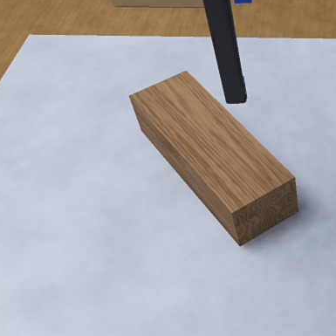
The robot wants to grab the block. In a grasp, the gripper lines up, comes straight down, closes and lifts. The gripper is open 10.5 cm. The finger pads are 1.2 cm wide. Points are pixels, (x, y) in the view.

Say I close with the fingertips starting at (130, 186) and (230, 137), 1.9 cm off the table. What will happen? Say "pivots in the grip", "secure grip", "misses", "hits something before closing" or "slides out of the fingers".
hits something before closing
